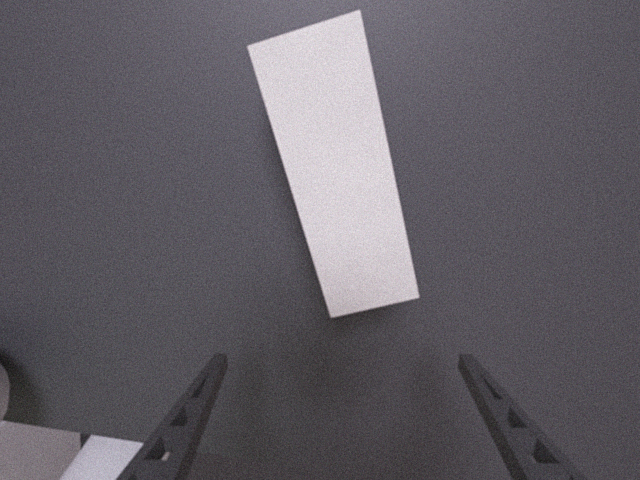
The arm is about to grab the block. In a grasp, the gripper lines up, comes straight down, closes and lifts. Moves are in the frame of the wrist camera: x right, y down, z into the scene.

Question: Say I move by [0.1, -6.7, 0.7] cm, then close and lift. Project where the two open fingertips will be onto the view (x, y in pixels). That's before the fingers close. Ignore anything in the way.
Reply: [235, 177] and [454, 175]

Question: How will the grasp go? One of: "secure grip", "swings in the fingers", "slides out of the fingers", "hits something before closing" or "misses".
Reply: secure grip

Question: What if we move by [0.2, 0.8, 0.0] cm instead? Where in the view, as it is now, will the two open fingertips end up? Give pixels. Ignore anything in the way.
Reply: [234, 382] and [465, 383]

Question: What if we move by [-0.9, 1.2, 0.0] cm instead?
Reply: [202, 395] and [434, 396]

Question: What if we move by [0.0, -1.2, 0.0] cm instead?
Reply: [226, 326] and [459, 326]
